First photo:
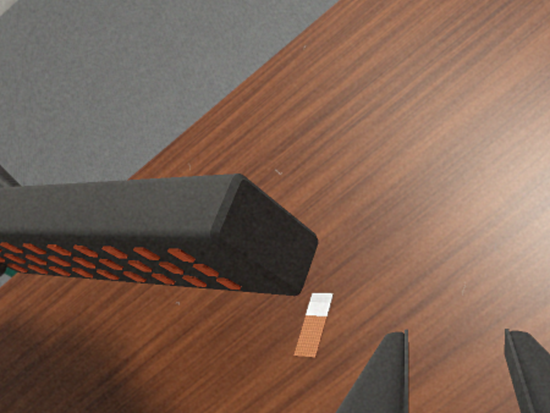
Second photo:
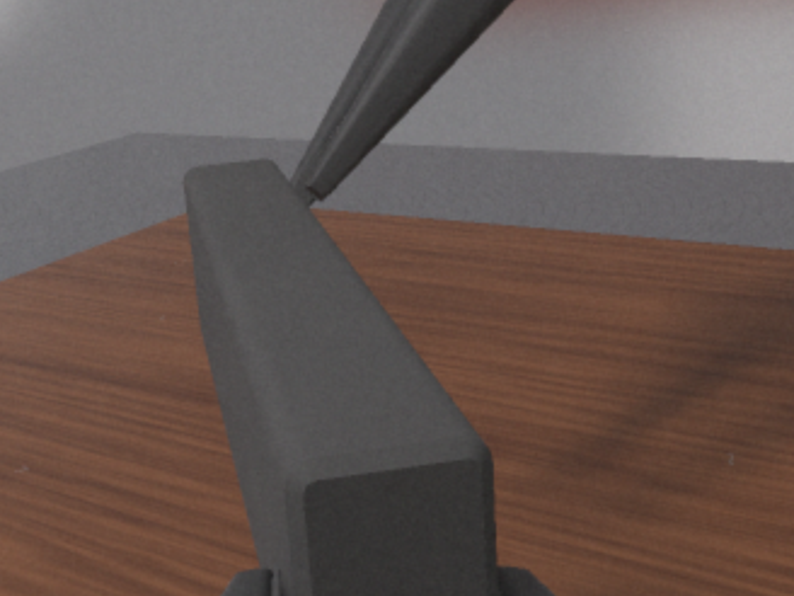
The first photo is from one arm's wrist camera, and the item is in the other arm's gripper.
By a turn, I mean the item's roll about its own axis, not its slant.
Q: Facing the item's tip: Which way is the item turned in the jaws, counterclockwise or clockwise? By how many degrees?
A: Clockwise, 4°
